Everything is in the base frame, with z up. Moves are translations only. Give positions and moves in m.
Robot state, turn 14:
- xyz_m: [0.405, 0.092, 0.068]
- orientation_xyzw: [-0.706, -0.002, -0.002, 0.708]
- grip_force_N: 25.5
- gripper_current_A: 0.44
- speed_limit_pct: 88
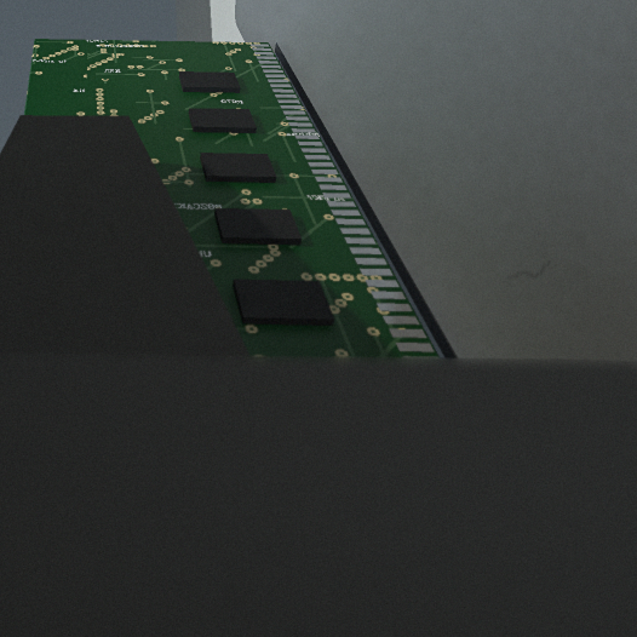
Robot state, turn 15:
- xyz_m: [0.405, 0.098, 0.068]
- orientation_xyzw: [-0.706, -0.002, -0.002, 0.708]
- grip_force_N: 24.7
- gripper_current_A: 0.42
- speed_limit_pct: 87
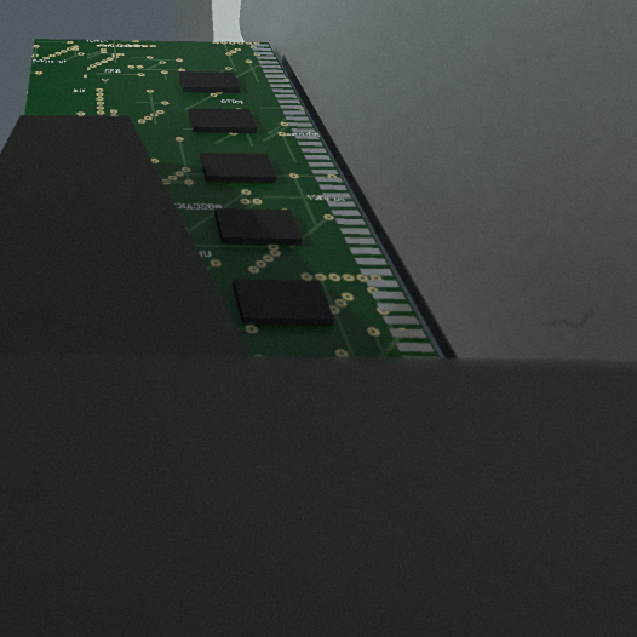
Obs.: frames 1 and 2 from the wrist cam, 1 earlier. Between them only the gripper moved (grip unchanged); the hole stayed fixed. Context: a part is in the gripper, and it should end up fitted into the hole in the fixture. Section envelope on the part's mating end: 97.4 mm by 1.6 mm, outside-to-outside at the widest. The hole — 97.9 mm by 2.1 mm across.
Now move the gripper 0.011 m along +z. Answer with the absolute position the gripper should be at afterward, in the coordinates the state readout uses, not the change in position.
[0.405, 0.098, 0.079]
